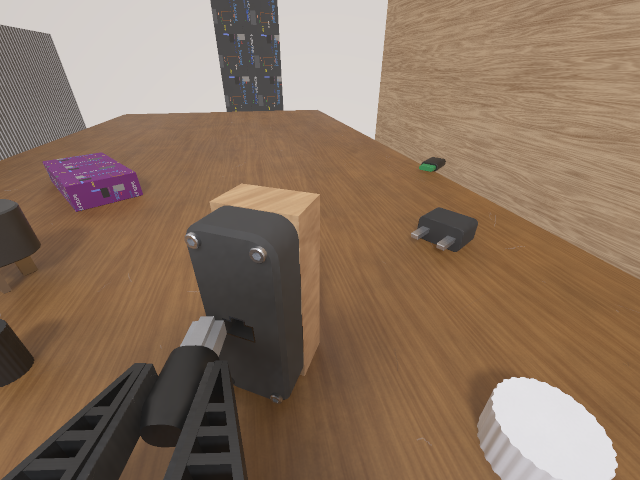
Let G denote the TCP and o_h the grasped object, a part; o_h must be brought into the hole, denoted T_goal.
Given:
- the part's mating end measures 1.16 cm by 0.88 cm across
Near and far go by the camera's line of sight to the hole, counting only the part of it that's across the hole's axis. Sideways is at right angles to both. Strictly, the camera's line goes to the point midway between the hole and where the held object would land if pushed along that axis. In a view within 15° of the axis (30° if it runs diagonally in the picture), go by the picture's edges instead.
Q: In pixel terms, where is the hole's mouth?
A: (238, 330)
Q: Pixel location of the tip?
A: (210, 326)
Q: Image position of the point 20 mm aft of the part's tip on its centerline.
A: (190, 373)
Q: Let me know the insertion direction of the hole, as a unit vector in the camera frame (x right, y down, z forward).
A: [0.34, -0.48, 0.81]
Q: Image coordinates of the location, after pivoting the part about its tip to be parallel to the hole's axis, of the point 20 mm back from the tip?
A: (170, 371)
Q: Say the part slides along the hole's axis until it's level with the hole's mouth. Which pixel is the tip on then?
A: (214, 322)
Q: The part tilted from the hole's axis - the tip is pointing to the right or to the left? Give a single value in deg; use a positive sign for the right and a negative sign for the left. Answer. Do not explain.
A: -15
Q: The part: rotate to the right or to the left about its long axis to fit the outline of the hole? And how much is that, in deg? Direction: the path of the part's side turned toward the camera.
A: 2 degrees right
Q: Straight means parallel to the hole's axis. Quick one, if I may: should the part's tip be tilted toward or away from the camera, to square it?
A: Toward
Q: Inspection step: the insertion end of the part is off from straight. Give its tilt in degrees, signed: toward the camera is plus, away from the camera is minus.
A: -14°
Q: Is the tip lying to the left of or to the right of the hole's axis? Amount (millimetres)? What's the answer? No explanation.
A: 9.2 mm left
